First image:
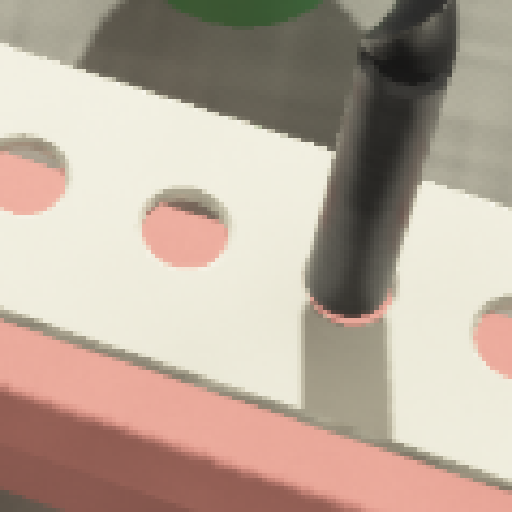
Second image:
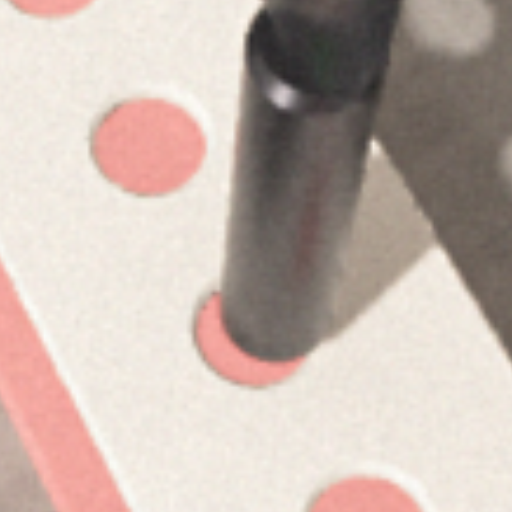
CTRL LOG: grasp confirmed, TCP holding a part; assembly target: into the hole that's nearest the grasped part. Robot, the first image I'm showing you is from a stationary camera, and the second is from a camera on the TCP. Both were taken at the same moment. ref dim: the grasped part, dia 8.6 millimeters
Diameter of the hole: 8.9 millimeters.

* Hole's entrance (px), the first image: (350, 283)
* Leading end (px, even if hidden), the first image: (346, 284)
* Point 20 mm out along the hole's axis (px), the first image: (376, 180)
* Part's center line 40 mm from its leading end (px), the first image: (402, 73)
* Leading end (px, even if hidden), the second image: (275, 313)
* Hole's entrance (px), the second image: (256, 326)
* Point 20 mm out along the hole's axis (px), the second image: (269, 224)
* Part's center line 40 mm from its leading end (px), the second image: (313, 70)
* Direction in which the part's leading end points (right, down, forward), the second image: [-0.01, 0.44, 0.90]
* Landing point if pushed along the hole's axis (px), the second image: (273, 321)
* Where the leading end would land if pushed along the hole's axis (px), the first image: (344, 293)
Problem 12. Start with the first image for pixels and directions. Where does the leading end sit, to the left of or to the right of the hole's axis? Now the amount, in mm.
0 mm
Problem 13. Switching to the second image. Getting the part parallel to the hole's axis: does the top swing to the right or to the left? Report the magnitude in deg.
0 degrees
